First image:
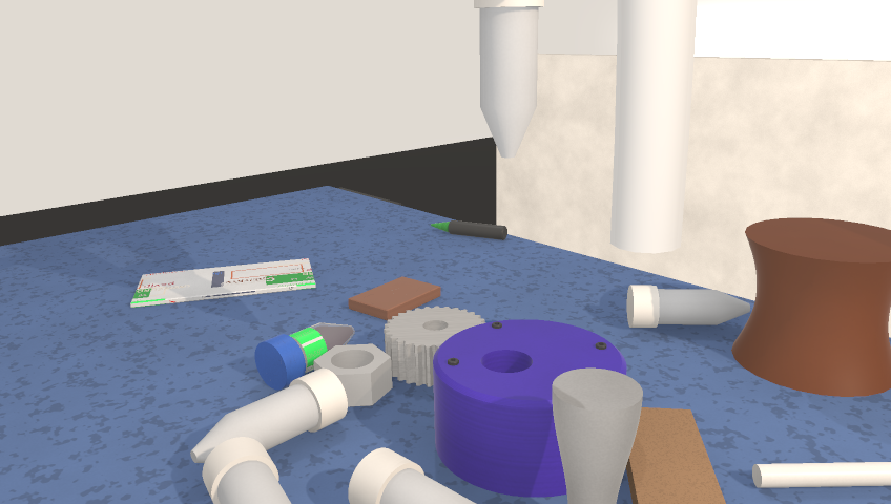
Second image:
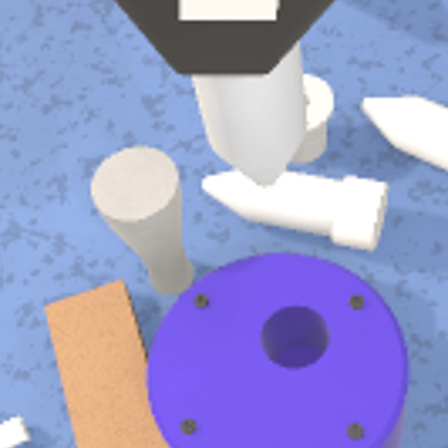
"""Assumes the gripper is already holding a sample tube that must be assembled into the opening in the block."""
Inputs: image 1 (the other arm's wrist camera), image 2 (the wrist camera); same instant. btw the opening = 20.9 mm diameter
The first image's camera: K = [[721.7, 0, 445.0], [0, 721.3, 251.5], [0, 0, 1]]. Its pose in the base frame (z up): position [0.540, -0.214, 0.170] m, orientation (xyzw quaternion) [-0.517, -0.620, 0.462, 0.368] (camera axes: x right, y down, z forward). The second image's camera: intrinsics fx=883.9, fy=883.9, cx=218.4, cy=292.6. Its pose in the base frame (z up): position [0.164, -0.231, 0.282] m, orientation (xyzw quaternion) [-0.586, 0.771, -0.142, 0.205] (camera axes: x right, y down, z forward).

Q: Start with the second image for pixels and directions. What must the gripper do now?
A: It's lined up and straight, so push it straight in.
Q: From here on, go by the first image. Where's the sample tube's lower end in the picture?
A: (508, 156)
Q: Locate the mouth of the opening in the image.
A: (506, 360)
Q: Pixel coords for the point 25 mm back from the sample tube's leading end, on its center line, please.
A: (508, 87)
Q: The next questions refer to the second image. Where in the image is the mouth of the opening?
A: (295, 336)
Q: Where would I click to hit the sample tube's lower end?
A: (266, 178)
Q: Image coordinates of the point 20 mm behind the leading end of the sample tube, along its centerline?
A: (255, 120)
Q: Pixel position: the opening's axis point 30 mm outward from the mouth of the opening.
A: (286, 290)
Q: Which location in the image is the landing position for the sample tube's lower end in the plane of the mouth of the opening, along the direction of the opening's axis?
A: (294, 336)
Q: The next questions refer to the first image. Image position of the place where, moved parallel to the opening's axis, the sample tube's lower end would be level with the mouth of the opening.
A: (506, 360)
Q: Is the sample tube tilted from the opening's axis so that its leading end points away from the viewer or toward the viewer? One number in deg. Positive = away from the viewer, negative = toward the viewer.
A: 0
